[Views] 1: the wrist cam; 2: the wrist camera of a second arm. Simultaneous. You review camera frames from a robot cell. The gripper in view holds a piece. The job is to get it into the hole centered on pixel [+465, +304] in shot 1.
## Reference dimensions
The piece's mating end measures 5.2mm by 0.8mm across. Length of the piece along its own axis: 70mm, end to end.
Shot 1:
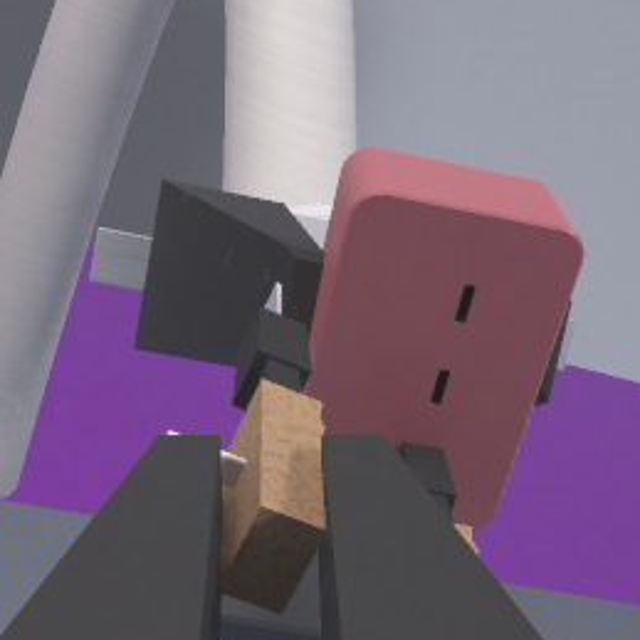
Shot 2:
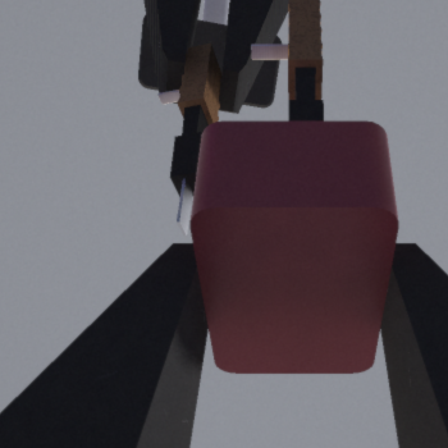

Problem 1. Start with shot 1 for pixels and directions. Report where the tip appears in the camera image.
(271, 298)

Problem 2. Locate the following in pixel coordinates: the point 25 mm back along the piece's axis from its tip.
(271, 370)

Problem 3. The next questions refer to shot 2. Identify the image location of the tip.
(181, 229)

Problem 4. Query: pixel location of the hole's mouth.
(304, 256)

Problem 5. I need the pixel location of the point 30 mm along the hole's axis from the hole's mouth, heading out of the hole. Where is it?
(303, 170)

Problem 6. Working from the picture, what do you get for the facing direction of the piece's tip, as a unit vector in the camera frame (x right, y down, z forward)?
[0.00, 0.79, -0.61]

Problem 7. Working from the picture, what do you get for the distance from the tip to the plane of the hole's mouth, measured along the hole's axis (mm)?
7

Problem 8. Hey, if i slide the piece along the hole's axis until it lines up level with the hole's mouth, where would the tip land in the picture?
(178, 249)

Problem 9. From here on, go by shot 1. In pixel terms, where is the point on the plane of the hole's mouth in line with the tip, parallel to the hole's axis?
(271, 281)

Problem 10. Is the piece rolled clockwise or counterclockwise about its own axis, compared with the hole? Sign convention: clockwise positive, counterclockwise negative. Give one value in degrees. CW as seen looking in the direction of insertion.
+12

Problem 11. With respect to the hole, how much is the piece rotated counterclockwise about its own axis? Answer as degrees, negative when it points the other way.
-12

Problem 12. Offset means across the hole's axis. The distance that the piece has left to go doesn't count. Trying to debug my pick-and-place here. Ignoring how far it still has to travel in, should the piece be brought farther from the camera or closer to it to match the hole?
Farther

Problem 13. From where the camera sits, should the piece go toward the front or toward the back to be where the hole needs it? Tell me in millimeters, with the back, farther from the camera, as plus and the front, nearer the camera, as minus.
+9 mm

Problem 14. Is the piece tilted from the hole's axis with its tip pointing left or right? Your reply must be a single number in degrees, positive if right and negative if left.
0

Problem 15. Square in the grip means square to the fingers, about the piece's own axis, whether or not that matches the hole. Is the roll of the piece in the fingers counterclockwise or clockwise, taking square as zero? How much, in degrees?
24° clockwise

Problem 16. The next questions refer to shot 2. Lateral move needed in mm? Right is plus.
29 mm

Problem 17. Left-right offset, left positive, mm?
29 mm
